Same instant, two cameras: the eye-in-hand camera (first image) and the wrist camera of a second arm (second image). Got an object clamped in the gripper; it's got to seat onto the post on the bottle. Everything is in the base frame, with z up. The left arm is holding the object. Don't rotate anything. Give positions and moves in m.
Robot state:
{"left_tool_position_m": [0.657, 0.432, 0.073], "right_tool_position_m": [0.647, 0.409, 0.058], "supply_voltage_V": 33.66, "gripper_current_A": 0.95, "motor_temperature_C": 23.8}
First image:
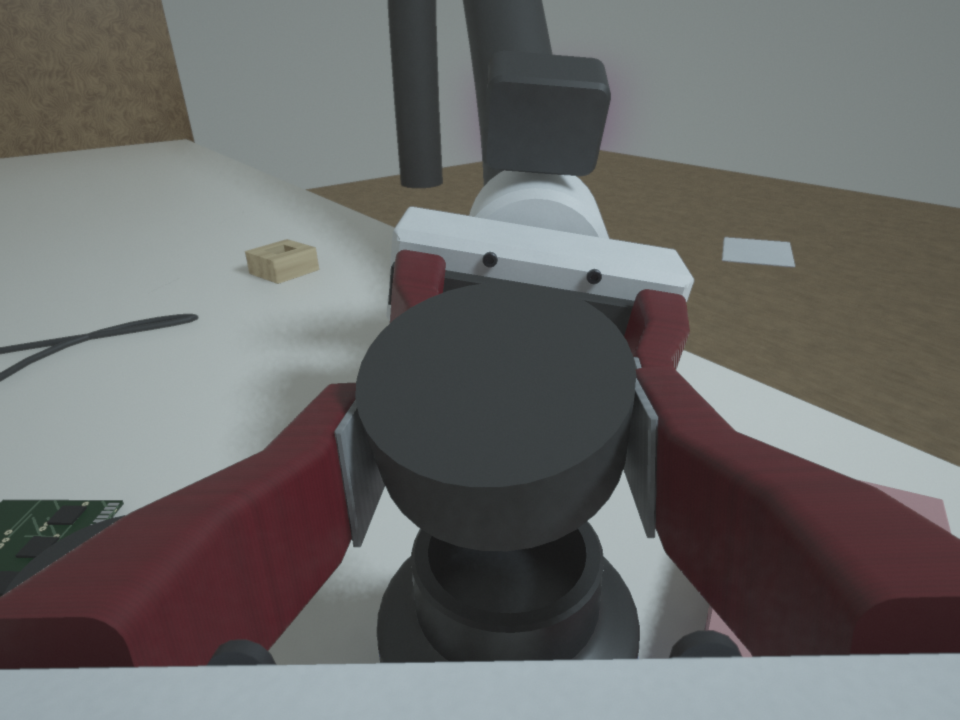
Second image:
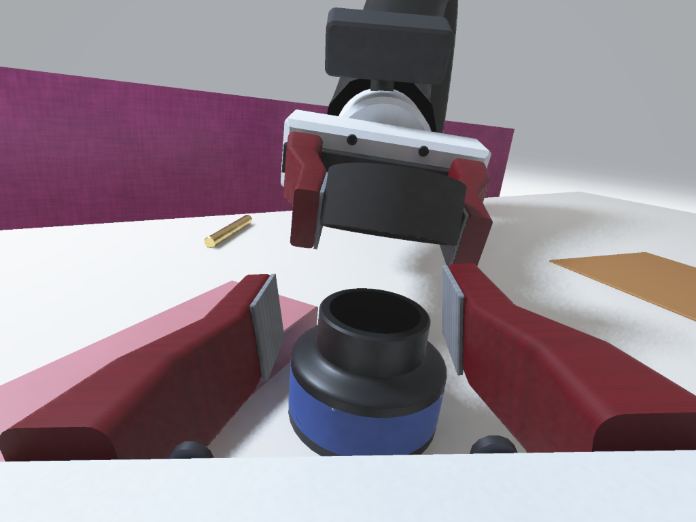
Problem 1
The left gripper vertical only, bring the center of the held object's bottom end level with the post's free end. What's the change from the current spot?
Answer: [0.000, 0.000, -0.028]

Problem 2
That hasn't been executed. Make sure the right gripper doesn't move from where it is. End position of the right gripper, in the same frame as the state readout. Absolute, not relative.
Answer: [0.647, 0.409, 0.058]

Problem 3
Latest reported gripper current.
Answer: 0.95 A
